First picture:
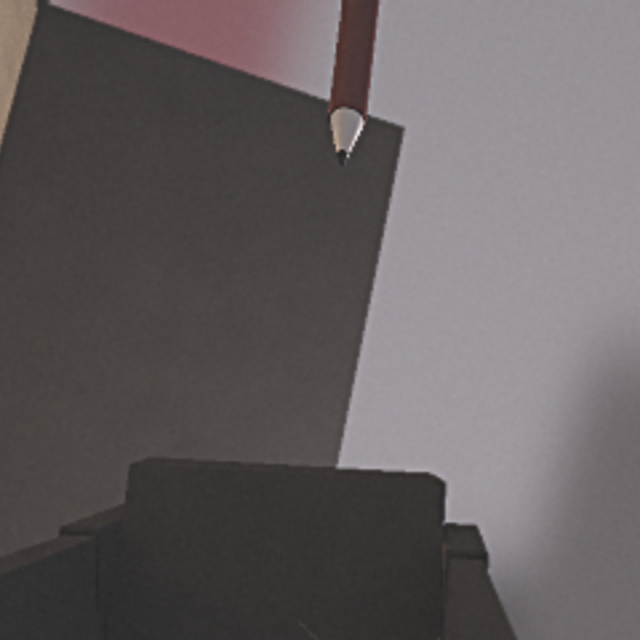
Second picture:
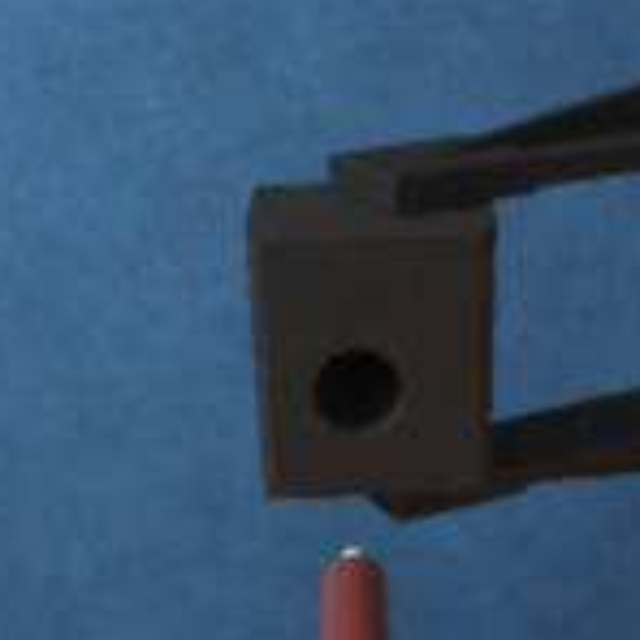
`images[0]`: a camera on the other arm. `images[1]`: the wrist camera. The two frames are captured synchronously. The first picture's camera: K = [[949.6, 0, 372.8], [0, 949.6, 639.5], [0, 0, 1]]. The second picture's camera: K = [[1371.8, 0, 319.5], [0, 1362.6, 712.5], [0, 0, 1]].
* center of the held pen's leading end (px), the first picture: (341, 164)
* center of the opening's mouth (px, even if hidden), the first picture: (281, 509)
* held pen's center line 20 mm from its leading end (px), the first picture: (352, 71)
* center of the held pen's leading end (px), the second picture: (352, 548)
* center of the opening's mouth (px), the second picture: (358, 392)
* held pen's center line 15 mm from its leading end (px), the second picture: (355, 604)
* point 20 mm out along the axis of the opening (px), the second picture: (358, 438)
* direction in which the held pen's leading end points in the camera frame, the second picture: [0.00, -0.52, 0.85]
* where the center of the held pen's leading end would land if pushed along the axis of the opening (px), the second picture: (353, 363)
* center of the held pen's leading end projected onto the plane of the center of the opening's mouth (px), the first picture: (310, 512)
